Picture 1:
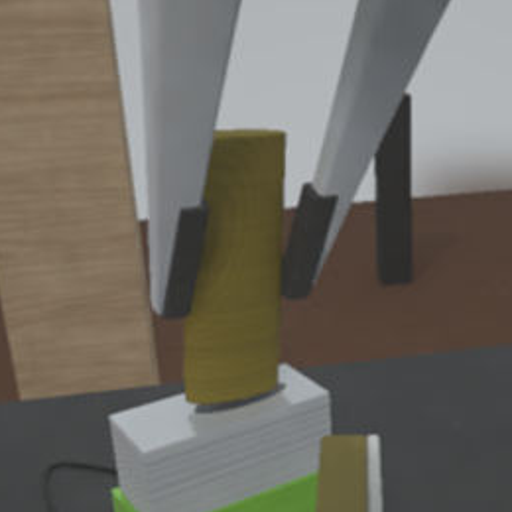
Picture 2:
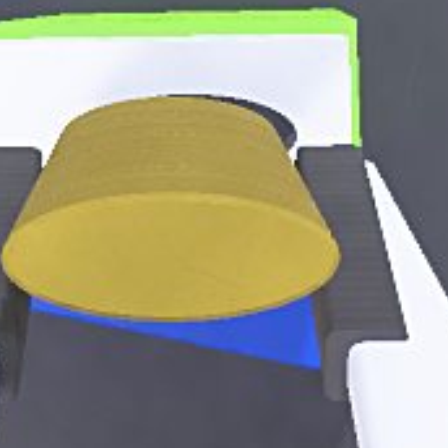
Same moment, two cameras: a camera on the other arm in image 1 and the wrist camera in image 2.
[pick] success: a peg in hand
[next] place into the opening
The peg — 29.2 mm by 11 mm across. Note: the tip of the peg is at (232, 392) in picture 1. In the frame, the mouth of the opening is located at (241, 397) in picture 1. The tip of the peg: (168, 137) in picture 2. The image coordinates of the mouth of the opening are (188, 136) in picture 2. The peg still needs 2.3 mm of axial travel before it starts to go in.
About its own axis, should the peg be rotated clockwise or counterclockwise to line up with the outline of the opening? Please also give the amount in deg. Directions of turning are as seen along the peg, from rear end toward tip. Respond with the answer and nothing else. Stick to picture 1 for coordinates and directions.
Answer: 0.7° counterclockwise
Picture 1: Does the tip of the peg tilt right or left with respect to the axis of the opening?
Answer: Left
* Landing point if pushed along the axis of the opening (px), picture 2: (170, 135)
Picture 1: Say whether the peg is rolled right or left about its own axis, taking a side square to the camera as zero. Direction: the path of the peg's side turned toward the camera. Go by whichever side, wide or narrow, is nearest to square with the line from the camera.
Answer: Right
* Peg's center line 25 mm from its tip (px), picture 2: (169, 166)
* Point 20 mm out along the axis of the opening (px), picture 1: (235, 334)
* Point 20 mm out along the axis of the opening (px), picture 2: (177, 151)
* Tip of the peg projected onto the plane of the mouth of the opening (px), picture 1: (233, 399)
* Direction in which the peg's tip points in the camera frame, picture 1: [-0.06, 0.93, 0.37]
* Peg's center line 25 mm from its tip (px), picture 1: (233, 311)
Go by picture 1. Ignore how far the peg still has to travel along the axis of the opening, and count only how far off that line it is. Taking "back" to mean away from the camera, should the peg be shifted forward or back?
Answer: back
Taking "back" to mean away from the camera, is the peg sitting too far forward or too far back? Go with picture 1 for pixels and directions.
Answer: too far forward
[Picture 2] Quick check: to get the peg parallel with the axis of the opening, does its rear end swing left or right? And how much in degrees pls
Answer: 4.8° left
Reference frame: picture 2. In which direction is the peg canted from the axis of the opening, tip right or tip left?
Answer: Left
